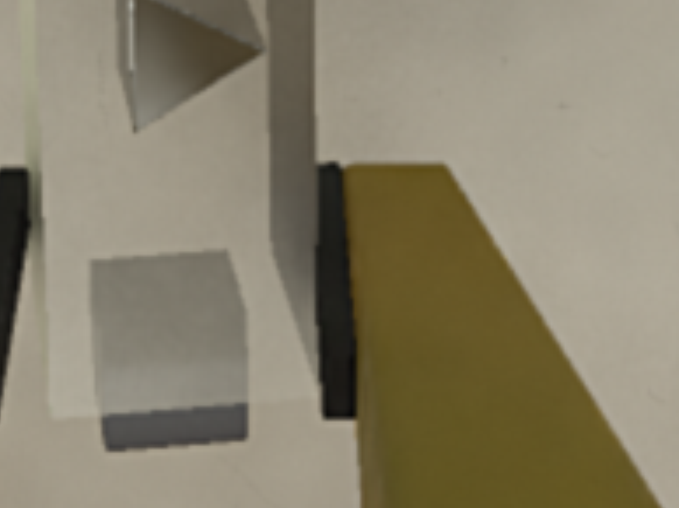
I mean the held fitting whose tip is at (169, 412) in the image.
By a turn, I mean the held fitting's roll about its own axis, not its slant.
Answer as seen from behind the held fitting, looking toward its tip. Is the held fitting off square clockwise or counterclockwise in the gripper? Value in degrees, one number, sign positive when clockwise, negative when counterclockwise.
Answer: -8
